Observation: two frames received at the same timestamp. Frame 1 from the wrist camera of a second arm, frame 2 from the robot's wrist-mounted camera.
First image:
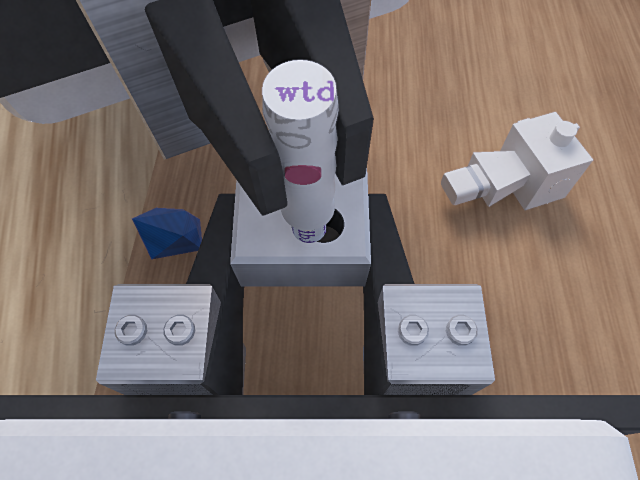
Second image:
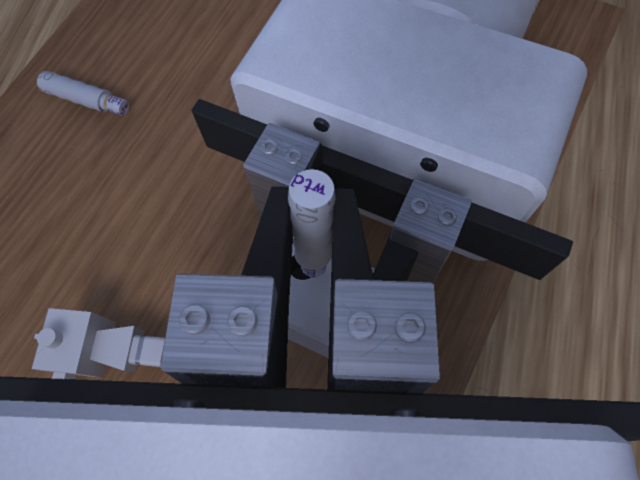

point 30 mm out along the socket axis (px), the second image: [297, 216]
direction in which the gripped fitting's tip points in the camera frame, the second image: [0.00, 0.42, 0.91]

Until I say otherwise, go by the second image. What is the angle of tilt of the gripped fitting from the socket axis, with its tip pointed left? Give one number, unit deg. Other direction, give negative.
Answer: 1
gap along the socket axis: 0.0004 m
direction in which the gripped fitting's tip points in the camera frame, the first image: [0.01, 0.39, 0.92]
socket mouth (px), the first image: [323, 223]
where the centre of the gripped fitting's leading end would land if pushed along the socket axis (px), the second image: [313, 266]
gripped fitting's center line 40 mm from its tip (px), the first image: [300, 102]
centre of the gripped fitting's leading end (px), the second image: [313, 266]
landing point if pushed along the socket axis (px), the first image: [309, 228]

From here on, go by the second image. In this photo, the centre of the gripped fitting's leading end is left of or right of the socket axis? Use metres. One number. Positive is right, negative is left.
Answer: 0.0031

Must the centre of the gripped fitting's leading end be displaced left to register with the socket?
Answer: yes
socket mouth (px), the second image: [302, 266]
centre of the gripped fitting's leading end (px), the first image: [309, 227]

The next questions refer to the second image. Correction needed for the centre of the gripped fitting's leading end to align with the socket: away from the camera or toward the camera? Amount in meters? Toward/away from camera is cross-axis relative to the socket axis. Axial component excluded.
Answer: away, 0.0006 m

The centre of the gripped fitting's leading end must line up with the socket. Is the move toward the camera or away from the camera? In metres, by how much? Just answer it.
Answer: away, 0.0006 m
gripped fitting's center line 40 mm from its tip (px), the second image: [311, 195]
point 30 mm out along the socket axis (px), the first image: [325, 140]
